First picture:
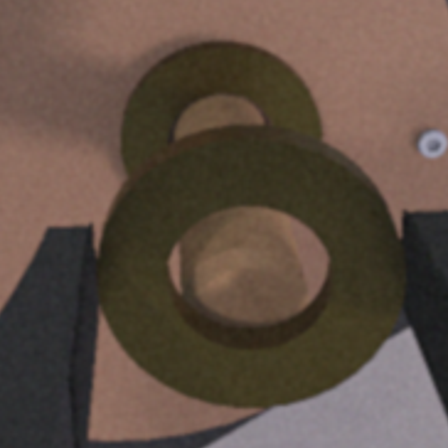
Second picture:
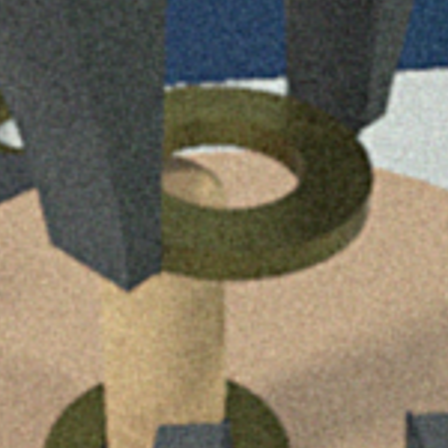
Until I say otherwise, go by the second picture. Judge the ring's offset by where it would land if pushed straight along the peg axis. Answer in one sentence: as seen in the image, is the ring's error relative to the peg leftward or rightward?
Its error is rightward.
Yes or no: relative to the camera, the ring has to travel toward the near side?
No
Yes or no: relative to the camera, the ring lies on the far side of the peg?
No
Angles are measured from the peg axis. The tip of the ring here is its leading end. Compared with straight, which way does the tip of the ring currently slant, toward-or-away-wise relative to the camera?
Toward the camera
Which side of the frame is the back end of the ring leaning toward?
Right
